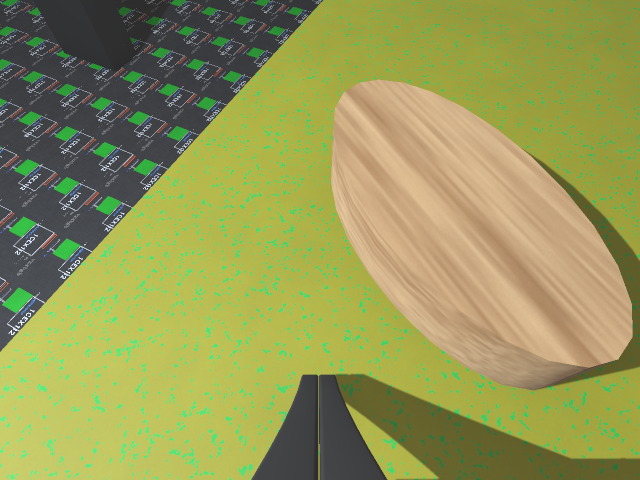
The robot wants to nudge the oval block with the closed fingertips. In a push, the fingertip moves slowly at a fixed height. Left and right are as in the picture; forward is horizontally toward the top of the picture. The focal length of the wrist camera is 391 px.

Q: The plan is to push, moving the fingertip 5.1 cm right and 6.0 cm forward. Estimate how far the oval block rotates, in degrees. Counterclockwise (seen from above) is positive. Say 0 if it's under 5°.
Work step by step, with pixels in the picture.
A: The push goes from [318, 380] to [423, 251].
In the picture, it goes mostly up.
The center of mass is at [446, 216]. Projected to the push's height, it's at [441, 227].
The push's line passes through the center of mass.
Pushing up, through the center of mass, slides it with almost no turn.
Answer: 0
